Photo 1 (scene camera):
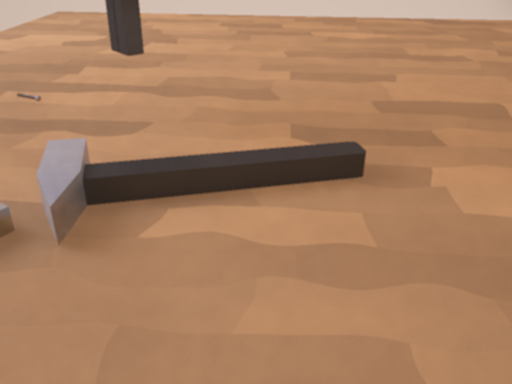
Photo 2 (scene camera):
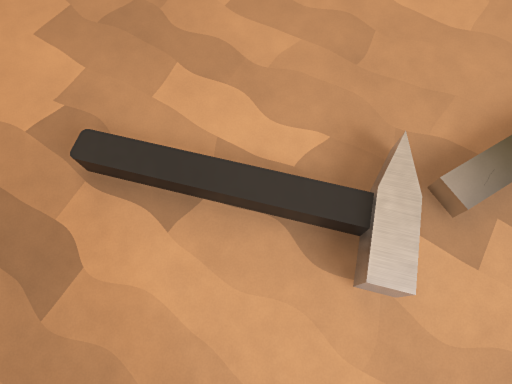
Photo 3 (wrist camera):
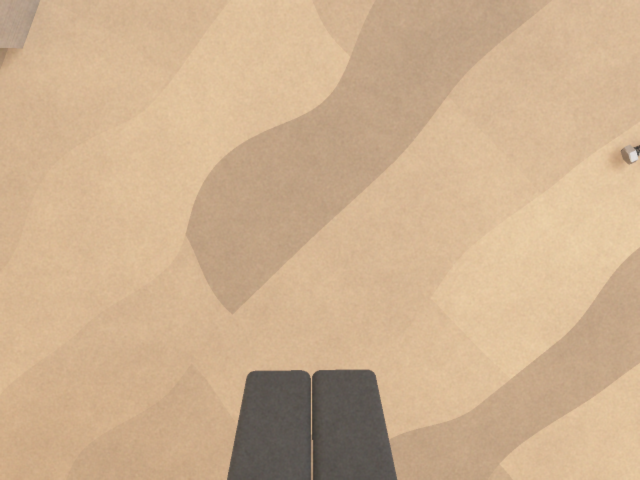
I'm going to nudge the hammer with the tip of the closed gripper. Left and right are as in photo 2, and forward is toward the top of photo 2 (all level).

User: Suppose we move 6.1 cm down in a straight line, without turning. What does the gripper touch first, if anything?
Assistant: The table
